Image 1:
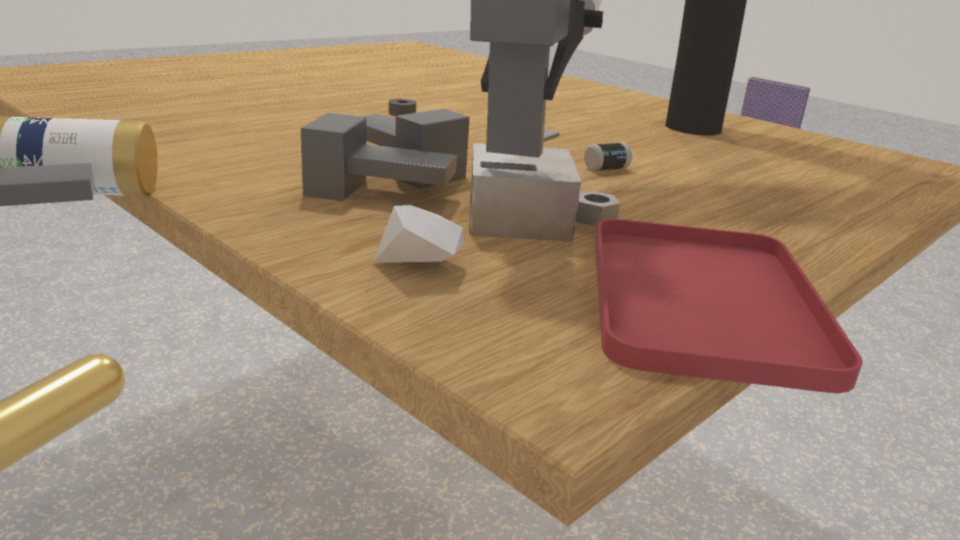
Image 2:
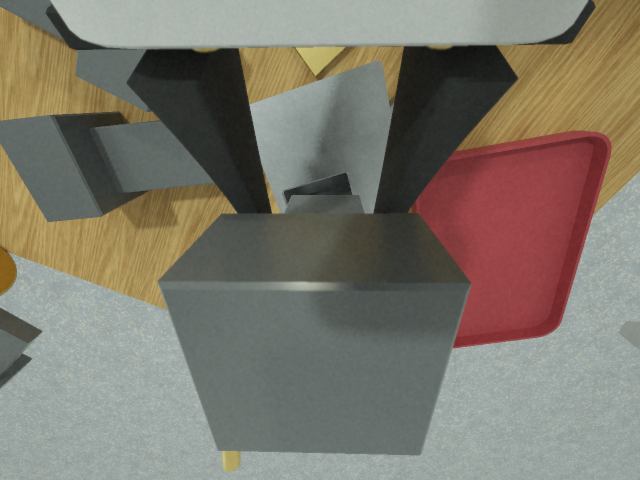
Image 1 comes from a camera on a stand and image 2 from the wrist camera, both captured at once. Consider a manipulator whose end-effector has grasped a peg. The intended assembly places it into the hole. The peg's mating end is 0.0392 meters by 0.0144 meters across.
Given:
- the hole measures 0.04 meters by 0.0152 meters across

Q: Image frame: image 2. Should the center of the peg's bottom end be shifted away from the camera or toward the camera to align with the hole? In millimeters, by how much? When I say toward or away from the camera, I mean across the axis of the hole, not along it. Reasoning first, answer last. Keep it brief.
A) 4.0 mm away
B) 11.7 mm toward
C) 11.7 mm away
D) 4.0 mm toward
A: Image 2: leading end at (325, 207), hole at (318, 194)
Image 1: leading end at (514, 152), hole at (508, 166)
Let g be the gap along the axis, d the offset away from image 2's camera, and s the offset to the right in image 2
s ≈ 4.2 mm
In image 2 it looks 7.2 mm out along the axis: 0.29 g + 0.96 d - 0.04 s = 7.2
In image 1 it looks 10.2 mm out along the axis: 0.96 g - 0.28 d - 0.06 s = 10.2
Solving: g = 12.1 mm, d = 4.0 mm
Answer: D
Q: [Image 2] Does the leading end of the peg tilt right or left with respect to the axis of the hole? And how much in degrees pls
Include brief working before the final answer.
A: Leading end at (325, 207)
50 mm back along its center line: (323, 248)
If it were straight, that would be at (327, 247)
The difference has a component of 4.4 px left
At about 2.39 px/mm, that's 4.4 / 2.39 = 1.8 mm
Its back end leans asin(1.8 / 50) = 2° that way, so its leading end points right
Answer: Right, 2°
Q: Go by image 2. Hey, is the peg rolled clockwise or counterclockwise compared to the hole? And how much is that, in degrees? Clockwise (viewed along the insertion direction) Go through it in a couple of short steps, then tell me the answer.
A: Across its leading end, its midline runs from (291, 207) to (359, 207)
Matched to the hole, that would run from (293, 215) to (358, 198)
So it's rolled about 16° clockwise
Answer: Clockwise, 16°
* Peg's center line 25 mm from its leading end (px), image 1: (516, 117)
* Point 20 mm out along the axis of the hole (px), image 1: (511, 139)
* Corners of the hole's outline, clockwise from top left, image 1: (481, 161), (535, 164), (536, 171), (481, 167)
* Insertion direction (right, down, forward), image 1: [-0.07, 0.90, 0.42]
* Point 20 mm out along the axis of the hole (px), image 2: (317, 205)
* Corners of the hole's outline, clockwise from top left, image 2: (282, 191), (346, 172), (353, 196), (291, 214)
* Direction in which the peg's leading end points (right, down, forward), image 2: [0.03, -0.47, 0.88]
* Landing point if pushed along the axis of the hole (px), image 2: (325, 200)
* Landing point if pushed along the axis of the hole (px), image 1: (512, 168)
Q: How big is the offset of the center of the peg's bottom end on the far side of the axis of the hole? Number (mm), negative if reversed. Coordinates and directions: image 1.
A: -4.8
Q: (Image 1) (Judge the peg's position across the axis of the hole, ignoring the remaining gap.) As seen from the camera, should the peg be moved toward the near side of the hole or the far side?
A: far
